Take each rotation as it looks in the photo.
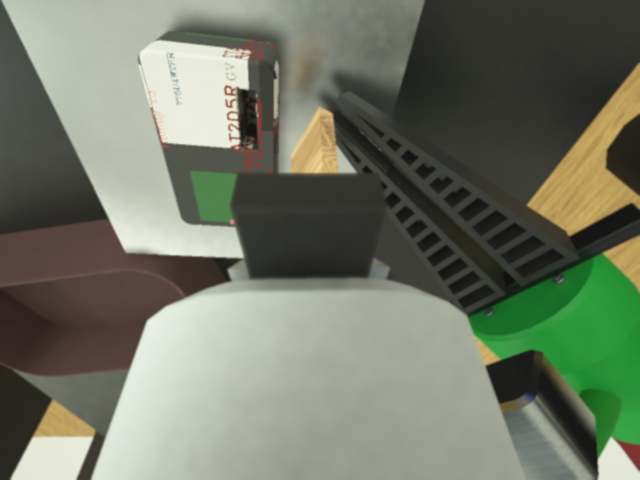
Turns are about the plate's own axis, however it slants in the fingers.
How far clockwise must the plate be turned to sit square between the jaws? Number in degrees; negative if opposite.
-28

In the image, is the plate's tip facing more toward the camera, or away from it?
away

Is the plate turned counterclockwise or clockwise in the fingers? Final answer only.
clockwise
